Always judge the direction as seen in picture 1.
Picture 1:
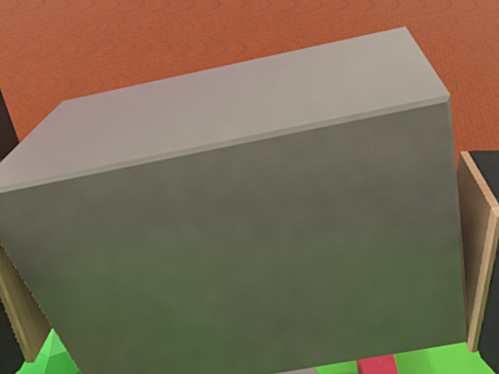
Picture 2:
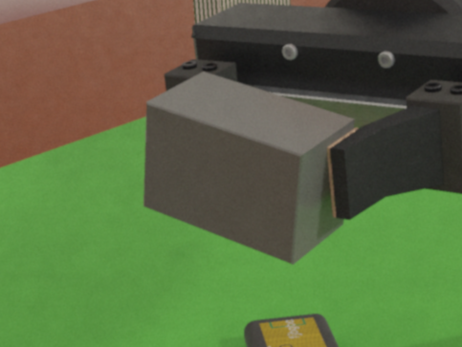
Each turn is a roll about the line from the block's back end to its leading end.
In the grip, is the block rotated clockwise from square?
no
